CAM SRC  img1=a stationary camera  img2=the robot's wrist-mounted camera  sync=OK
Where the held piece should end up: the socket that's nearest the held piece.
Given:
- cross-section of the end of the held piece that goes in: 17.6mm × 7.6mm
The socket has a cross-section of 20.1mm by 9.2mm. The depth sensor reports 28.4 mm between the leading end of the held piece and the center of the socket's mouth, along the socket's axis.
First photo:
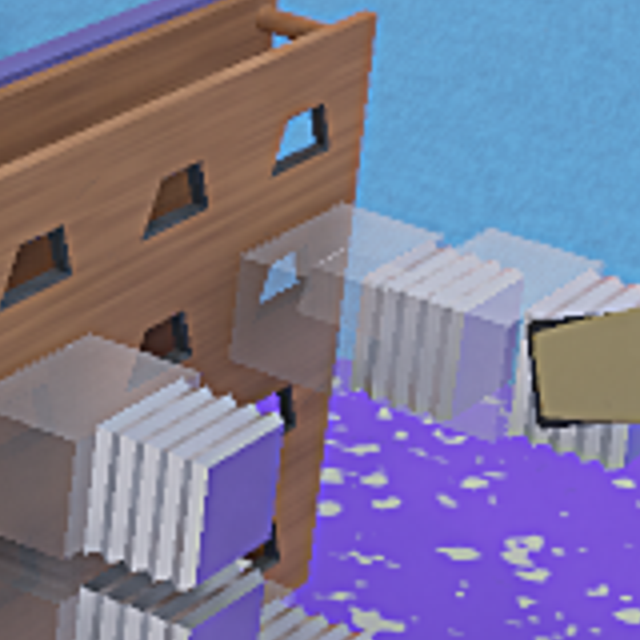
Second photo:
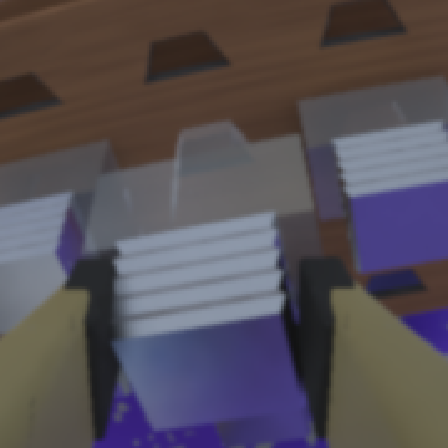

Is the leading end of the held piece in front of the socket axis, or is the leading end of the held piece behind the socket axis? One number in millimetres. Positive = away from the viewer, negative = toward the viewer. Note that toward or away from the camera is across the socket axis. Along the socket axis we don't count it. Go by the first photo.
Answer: 7.9
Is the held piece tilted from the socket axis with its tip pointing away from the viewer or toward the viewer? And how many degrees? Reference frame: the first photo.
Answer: 1° toward
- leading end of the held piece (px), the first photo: (323, 277)
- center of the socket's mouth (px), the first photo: (178, 197)
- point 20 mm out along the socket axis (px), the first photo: (273, 228)
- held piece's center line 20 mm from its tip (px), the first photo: (422, 310)
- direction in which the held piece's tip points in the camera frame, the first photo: [-0.87, -0.21, 0.45]
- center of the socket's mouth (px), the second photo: (182, 55)
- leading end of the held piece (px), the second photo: (209, 140)
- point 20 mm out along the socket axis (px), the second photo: (179, 93)
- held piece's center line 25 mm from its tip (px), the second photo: (210, 209)
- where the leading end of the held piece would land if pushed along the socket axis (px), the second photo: (210, 80)
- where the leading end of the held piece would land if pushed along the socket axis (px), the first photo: (188, 232)
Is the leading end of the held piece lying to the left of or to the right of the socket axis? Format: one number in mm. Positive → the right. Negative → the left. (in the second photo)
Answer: 7.1
